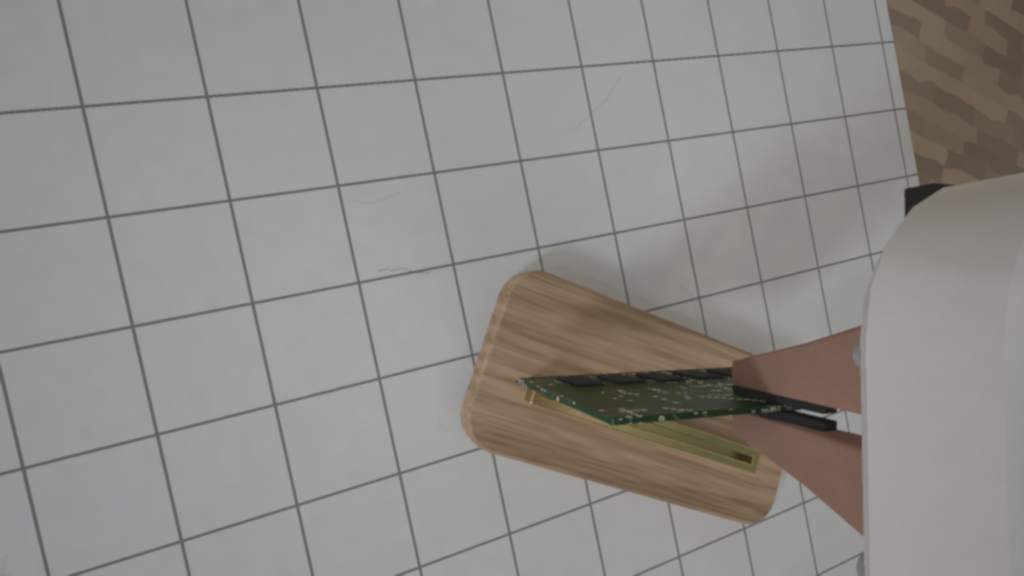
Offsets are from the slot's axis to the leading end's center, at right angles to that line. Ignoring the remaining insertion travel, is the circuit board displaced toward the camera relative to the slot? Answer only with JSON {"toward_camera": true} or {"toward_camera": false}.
{"toward_camera": true}

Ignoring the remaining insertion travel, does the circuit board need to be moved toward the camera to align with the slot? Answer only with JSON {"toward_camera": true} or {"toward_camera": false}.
{"toward_camera": false}

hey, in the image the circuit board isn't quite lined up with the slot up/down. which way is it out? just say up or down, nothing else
up

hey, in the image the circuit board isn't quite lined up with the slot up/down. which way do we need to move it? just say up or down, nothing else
down

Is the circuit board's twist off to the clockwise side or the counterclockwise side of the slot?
counterclockwise
